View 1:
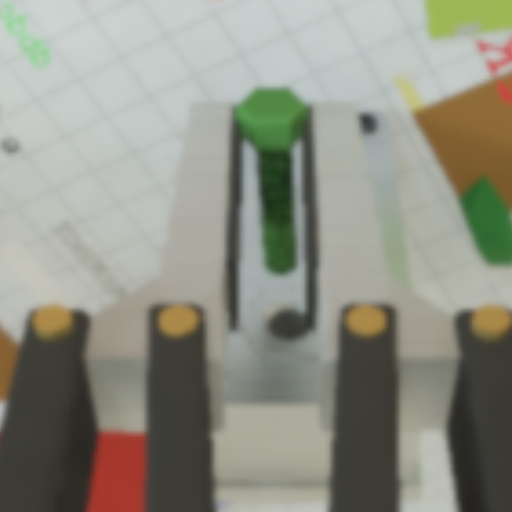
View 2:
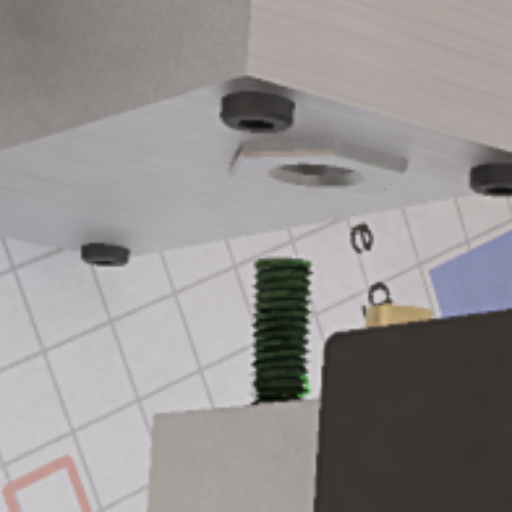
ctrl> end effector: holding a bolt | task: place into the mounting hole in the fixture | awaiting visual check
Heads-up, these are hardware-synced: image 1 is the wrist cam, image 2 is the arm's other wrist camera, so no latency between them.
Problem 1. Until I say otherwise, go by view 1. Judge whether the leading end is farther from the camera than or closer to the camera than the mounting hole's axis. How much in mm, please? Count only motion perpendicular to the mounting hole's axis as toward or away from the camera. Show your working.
View 1: leading end at (281, 264), mounting hole at (289, 320)
View 2: leading end at (283, 261), mounting hole at (316, 175)
Let g be the gap along the axis, d the offset away from view 1's camera, and s the offset to the right in view 1
s ≈ -1.5 mm
In view 1 it looks 9.3 mm out along the axis: 0.69 g + 0.72 d = 9.3
In view 2 it looks 8.4 mm out along the axis: 0.97 g + 0.17 d - 0.15 s = 8.4
Solving: g = 7.4 mm, d = 5.8 mm
Final answer: 5.8 mm farther
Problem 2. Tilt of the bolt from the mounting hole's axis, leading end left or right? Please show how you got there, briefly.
Leading end at (281, 264)
30 mm back along its center line: (272, 119)
If it were straight, that would be at (282, 119)
The difference has a component of 9.9 px left
At about 6.66 px/mm, that's 9.9 / 6.66 = 1.5 mm
Its rear end leans asin(1.5 / 30) = 3° that way, so its leading end points right
Final answer: right
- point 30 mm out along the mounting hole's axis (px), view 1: (291, 182)
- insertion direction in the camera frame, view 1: [0.00, 0.78, 0.62]
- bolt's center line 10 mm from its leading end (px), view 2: (280, 363)
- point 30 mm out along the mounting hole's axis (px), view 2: (294, 491)
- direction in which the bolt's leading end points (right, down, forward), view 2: [0.03, -1.00, 0.00]
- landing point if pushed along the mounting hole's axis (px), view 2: (288, 187)
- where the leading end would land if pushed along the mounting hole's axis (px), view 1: (280, 295)
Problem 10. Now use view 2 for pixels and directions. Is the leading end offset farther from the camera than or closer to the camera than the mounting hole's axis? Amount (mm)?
5.5 mm farther
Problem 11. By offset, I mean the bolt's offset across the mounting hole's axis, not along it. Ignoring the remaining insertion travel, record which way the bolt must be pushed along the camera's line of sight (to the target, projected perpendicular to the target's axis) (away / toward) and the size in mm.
Toward, 5.5 mm
